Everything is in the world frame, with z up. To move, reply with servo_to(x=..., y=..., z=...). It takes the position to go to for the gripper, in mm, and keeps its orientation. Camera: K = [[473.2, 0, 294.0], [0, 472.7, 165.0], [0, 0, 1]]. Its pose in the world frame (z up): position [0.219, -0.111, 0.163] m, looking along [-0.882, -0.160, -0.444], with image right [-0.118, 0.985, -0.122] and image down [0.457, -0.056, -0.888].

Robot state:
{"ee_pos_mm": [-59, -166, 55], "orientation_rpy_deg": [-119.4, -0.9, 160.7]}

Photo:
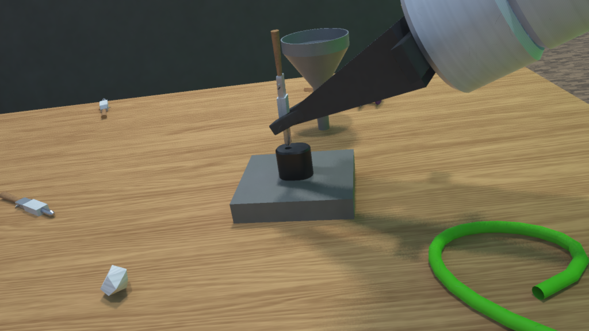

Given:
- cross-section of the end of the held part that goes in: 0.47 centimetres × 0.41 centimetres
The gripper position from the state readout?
[-59, -166, 55]
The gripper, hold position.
servo_to(x=-59, y=-166, z=55)
